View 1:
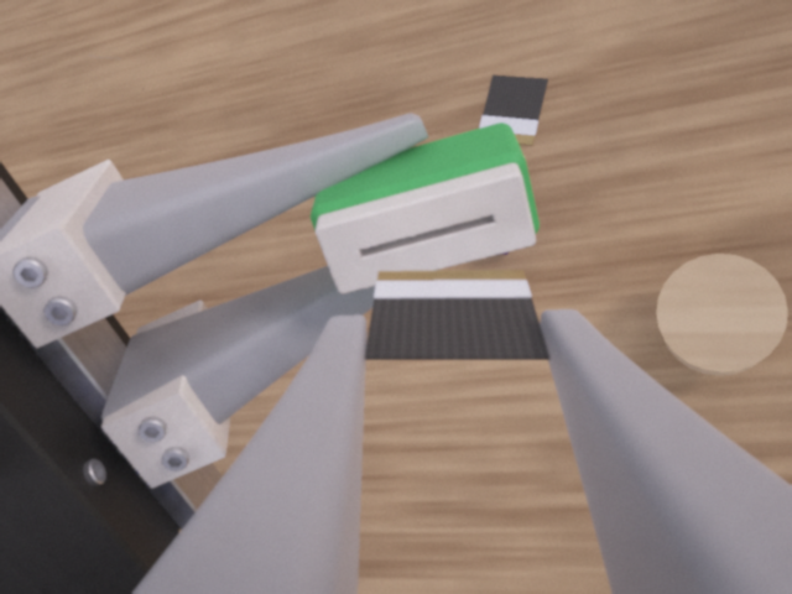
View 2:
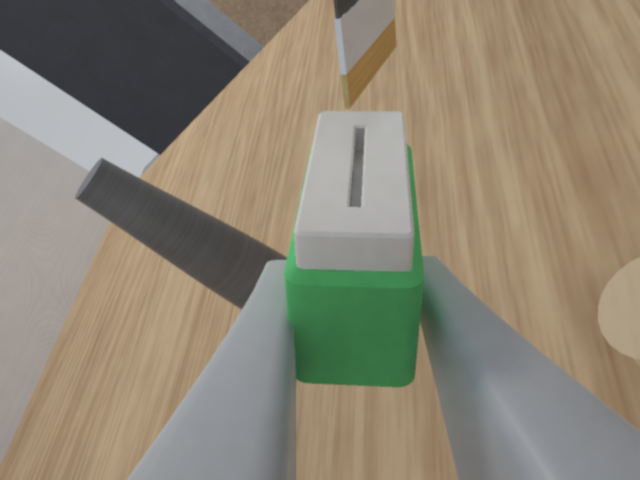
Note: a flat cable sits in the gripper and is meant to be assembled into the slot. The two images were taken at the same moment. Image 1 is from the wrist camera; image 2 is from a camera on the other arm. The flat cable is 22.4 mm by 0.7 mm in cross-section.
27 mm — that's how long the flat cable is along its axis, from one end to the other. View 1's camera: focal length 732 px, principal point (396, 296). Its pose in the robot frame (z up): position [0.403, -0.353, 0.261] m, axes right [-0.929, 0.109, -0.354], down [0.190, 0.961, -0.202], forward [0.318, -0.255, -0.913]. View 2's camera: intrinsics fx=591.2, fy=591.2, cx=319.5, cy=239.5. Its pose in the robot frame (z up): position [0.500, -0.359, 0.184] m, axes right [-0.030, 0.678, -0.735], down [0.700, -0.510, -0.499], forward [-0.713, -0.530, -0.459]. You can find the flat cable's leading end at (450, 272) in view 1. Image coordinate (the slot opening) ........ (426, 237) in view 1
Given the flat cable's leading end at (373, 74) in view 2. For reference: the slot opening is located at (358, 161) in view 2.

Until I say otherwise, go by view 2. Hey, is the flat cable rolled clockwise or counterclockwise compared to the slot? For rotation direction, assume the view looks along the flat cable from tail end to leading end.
Clockwise
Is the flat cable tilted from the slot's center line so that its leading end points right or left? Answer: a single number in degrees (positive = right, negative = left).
6
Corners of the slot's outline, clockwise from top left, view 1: (358, 250), (492, 215), (494, 223), (361, 258)
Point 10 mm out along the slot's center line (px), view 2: (358, 89)
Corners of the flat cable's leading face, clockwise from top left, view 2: (391, 46), (396, 46), (350, 107), (345, 107)
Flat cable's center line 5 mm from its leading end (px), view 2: (370, 34)
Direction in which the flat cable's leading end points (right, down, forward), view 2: [0.13, 0.82, 0.56]
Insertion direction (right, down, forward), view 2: [0.03, 0.82, 0.57]
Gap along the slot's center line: 10.9 mm
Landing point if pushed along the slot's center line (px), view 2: (371, 150)
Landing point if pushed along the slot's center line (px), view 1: (447, 241)
